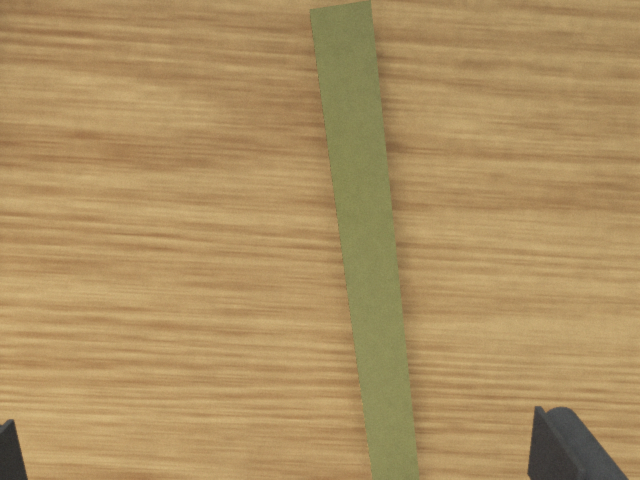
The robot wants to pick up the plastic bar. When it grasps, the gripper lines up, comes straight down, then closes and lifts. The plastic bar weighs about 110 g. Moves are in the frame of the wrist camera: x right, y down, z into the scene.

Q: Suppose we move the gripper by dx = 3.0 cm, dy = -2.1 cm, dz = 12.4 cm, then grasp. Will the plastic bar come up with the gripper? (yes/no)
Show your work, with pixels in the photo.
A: Open fingertips: [253, 288] and [480, 282]
Their height above the table: 1.8 cm
Way in: clear.
The fingers overlap it by 0.4 cm from their tips.
Width at the pads: 2.4 cm
Once gripped, the pads press on it about 5° from head-on.
Weight: about 110 g
Center of mass: [370, 273], 0.3 cm horizontally from the middle of where it's gripped
The pads can hold that.
Answer: yes
